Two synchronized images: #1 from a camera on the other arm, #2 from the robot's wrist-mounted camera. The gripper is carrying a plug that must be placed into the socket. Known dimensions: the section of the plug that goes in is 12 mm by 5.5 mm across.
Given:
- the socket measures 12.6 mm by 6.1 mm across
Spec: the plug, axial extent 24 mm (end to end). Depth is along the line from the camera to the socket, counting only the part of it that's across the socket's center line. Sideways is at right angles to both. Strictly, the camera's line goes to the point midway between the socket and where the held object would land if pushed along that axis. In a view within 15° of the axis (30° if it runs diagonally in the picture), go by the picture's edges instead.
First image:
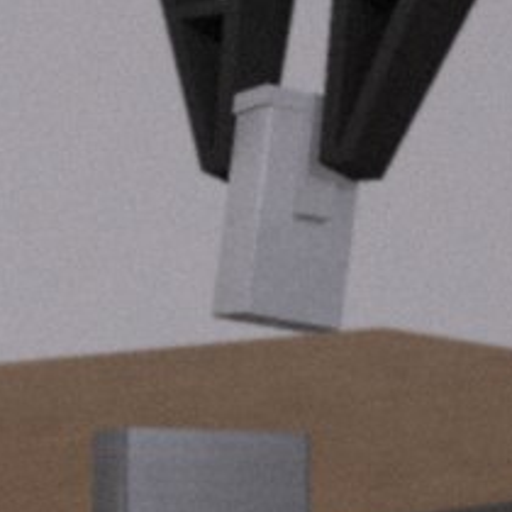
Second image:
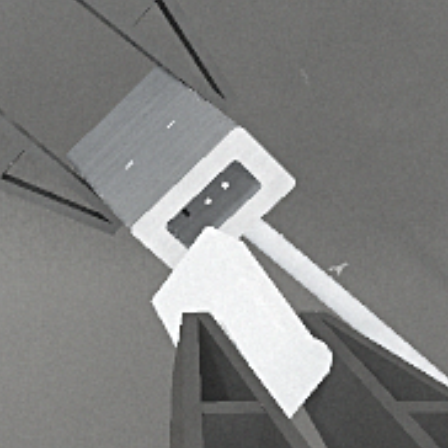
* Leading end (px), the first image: [275, 324]
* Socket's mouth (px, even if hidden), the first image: [195, 432]
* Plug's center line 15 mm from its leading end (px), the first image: [292, 185]
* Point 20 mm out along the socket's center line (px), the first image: [195, 250]
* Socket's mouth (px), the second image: [213, 206]
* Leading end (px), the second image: [196, 271]
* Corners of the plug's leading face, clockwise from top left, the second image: [206, 223], [244, 242], [186, 318], [149, 301]
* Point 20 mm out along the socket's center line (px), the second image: [295, 282]
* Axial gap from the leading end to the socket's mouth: 11.5 mm
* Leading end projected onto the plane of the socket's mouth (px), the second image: [156, 228]
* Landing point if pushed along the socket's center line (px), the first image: [276, 433]

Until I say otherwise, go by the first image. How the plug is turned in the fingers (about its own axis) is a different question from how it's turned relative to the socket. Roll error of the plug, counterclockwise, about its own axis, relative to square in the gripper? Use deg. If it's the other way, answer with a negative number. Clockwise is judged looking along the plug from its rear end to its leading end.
-27

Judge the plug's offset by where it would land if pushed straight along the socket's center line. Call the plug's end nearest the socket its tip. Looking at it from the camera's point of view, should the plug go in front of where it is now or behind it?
behind

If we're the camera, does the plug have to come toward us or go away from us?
away from us

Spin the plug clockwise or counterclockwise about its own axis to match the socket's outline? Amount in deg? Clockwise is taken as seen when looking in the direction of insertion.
Clockwise, 16 degrees

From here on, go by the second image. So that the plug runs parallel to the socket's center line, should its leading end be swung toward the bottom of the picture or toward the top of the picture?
Down

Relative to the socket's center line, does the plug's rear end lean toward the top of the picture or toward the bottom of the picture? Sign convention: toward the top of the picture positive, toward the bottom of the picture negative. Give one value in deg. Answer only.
-6
